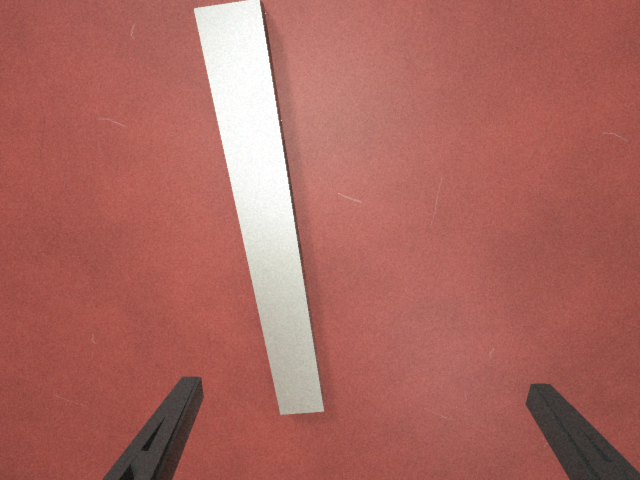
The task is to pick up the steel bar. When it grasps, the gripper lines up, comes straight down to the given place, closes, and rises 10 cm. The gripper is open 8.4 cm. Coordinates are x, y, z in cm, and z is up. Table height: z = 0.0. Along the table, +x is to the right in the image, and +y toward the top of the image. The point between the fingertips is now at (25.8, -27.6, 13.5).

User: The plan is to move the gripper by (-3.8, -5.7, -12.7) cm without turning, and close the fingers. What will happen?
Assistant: It swings in the fingers, since they grip too far from its center of mass.

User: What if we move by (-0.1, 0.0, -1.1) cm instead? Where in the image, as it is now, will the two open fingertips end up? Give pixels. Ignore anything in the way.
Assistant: (209, 359) and (505, 365)
